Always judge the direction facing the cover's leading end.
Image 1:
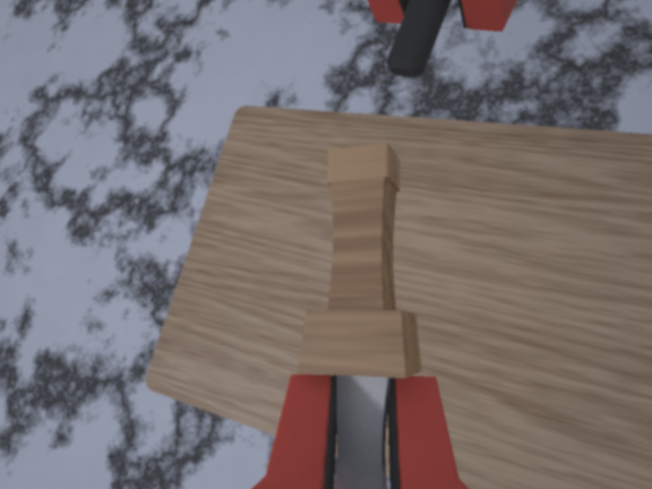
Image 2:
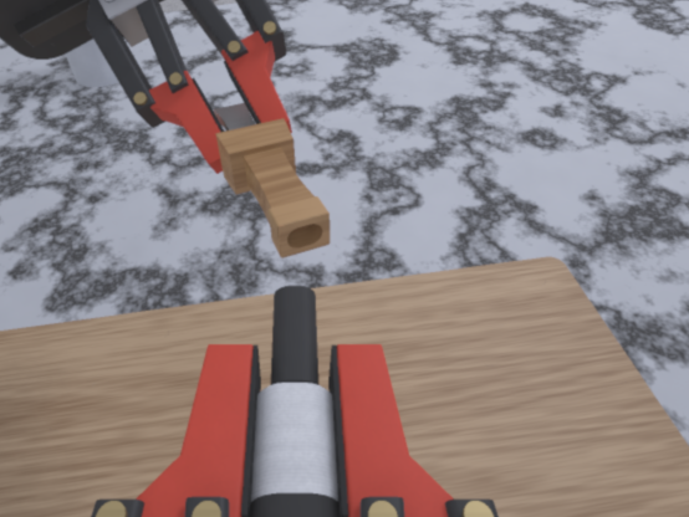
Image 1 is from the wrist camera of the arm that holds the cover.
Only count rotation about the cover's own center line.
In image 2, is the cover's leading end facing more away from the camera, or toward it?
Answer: Toward
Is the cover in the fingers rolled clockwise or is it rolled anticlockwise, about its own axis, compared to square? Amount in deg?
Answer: 18 degrees clockwise
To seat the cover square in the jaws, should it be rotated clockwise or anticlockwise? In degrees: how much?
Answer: 18 degrees anticlockwise
